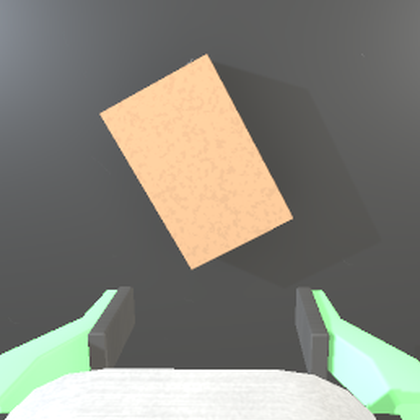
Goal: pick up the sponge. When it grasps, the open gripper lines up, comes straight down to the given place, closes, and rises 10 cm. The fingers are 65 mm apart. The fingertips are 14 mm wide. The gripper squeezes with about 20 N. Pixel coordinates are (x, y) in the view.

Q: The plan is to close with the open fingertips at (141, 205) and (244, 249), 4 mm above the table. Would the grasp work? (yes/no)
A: no
